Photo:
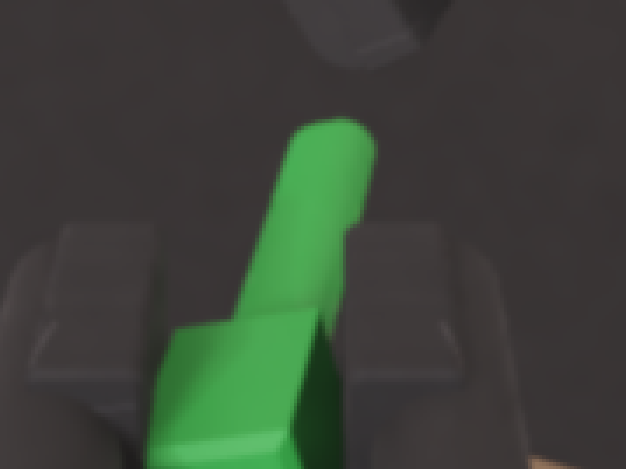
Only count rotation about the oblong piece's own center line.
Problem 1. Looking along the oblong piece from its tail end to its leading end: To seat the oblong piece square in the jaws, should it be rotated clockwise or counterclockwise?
Clockwise
